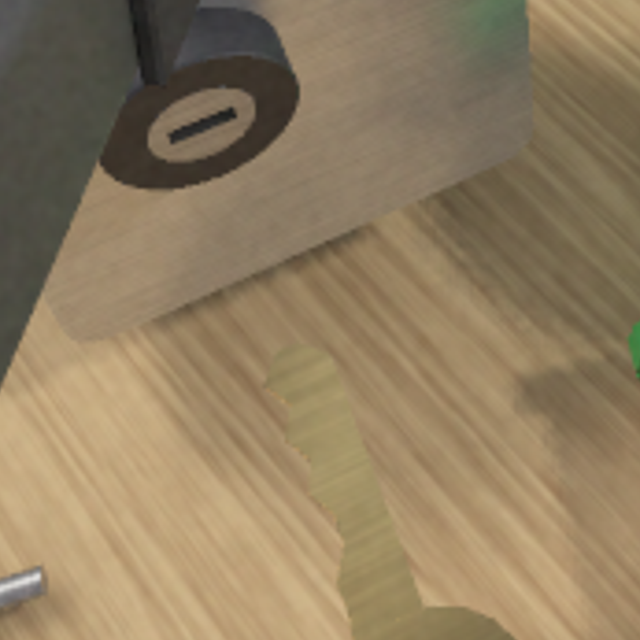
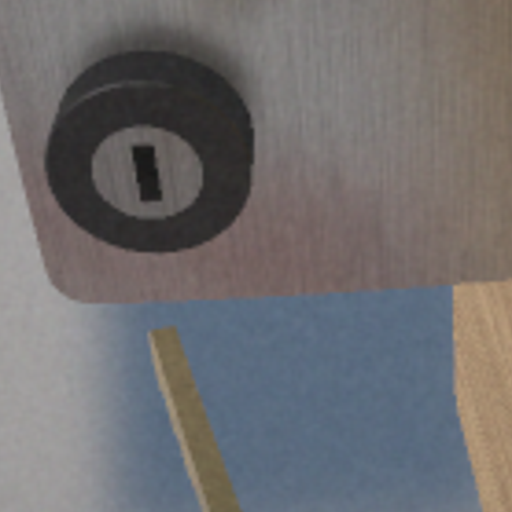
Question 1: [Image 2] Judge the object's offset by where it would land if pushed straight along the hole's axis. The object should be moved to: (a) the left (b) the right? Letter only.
a
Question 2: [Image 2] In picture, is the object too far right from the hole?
Yes
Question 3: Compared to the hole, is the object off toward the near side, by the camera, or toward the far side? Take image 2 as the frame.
Toward the near side, 1.6 mm.
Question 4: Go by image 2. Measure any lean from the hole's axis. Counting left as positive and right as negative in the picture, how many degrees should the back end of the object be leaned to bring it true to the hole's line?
17°
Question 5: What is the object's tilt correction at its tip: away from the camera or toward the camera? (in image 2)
The tip needs 4° toward the camera.
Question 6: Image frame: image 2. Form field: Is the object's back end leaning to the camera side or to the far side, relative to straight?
The back end leans 4° to the camera side.
